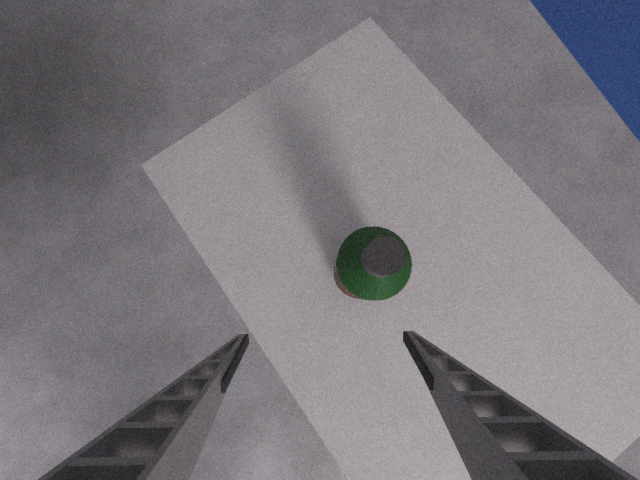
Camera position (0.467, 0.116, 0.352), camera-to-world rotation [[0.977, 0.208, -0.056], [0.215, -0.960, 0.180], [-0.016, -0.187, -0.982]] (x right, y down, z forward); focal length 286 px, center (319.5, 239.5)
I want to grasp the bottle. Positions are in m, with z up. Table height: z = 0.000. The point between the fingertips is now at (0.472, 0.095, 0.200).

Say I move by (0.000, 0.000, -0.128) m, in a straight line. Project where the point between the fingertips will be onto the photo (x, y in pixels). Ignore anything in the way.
(325, 317)

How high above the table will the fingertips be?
0.072 m

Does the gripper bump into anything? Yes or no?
No

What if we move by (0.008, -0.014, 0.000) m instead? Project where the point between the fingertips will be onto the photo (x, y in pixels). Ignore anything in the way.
(336, 369)
